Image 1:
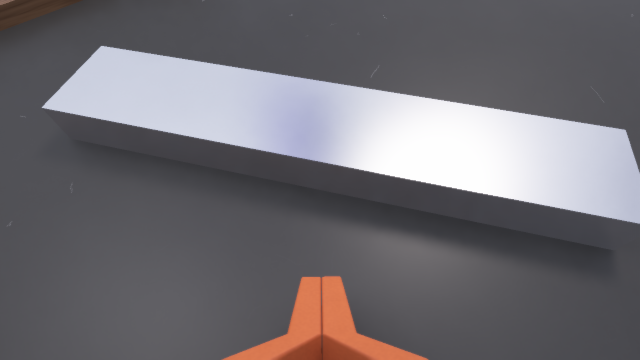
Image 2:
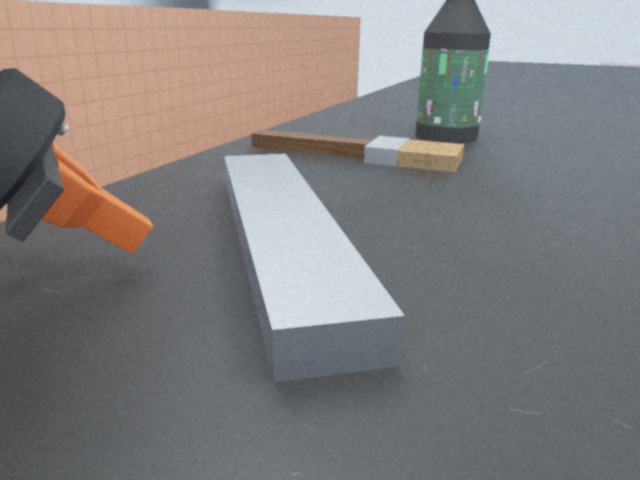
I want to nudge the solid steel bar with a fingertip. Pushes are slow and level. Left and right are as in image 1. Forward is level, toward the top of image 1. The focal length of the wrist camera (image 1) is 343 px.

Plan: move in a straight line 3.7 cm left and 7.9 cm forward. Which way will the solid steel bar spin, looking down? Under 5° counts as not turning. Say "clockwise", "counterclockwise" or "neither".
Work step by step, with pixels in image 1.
The push goes from [321, 300] to [231, 105].
In image 1, it goes mostly up.
The center of mass is at [323, 134]. Projected to the push's height, it's at [323, 126].
The push's line passes left of the center of mass.
Pushing up, left of the center of mass, turns it clockwise.
Answer: clockwise
